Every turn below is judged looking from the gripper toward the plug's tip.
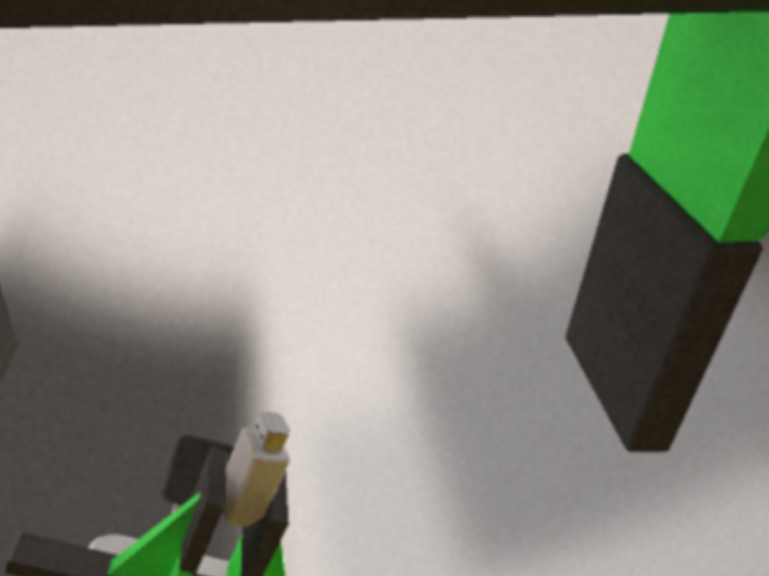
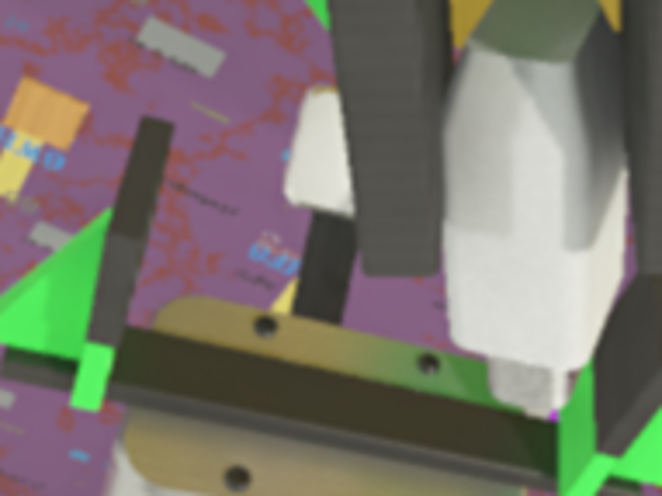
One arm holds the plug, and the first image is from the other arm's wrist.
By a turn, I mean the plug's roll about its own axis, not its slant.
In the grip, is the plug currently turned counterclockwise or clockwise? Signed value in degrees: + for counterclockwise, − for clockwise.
-18

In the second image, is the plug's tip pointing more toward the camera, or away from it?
away

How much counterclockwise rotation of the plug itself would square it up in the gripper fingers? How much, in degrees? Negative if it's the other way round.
+18
